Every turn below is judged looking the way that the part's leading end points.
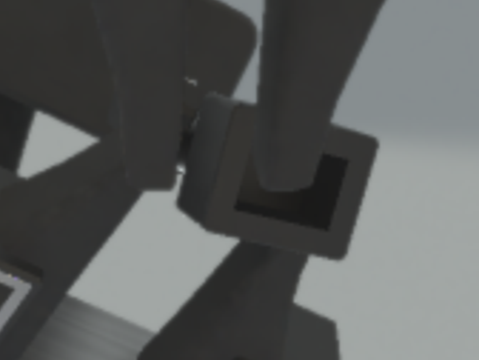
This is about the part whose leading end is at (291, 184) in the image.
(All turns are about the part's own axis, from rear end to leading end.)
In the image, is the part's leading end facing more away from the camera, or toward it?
toward
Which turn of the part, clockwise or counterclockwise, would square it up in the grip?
counterclockwise
